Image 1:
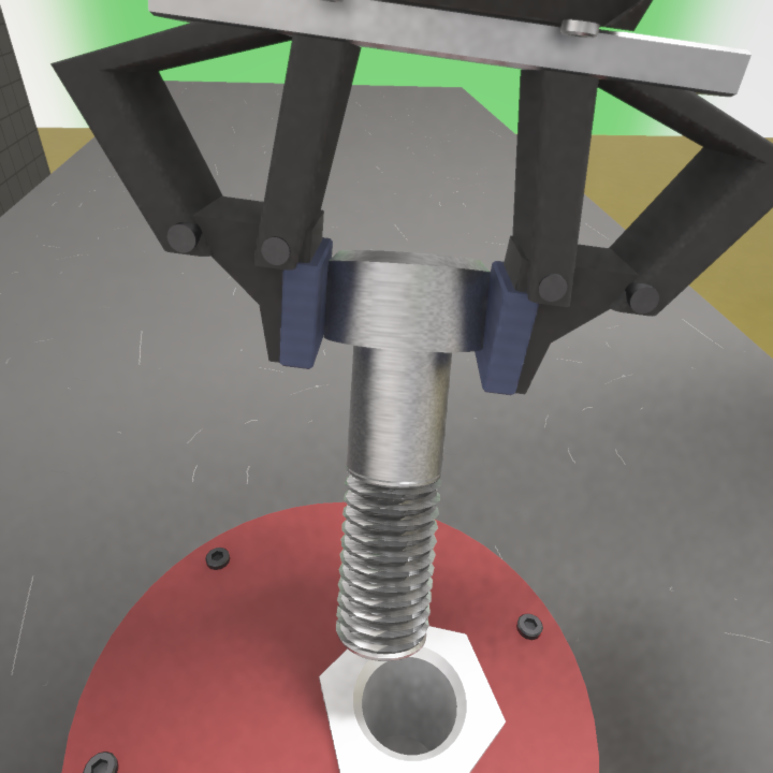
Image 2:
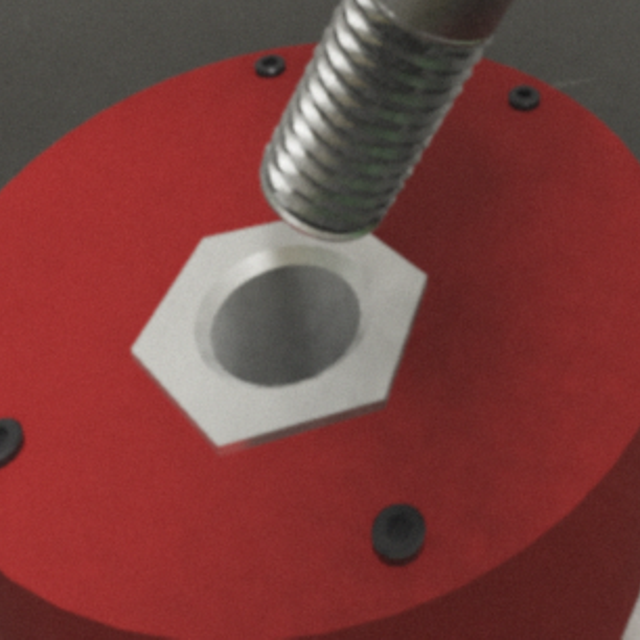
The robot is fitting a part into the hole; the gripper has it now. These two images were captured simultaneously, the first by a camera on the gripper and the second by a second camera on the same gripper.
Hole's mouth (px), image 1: (410, 698)
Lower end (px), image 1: (381, 634)
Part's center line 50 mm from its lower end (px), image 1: (398, 406)
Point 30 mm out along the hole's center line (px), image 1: (419, 622)
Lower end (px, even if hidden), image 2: (321, 189)
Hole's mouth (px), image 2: (285, 311)
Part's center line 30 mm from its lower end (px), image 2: (406, 34)
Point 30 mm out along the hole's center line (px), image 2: (264, 144)
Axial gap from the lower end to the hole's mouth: 16.3 mm
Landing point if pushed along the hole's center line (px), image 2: (330, 273)
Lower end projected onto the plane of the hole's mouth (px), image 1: (379, 673)
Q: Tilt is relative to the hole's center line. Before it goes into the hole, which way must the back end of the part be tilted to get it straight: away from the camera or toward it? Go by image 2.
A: The back end must be tilted 9° away from the camera.
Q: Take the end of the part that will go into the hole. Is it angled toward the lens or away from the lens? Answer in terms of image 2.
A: Away from the lens
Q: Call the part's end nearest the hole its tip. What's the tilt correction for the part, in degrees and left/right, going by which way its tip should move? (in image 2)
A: 25° right
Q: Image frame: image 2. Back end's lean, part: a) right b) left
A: a
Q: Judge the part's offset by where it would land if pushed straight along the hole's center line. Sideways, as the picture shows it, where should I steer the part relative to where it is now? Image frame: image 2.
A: Further left
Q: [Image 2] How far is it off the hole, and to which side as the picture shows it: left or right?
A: 7.0 mm to the right
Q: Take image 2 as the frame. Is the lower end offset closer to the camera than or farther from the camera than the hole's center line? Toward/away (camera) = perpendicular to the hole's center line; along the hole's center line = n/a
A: Farther
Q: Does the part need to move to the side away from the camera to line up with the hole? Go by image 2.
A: No
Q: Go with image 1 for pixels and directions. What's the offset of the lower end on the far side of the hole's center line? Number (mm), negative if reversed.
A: 4.8
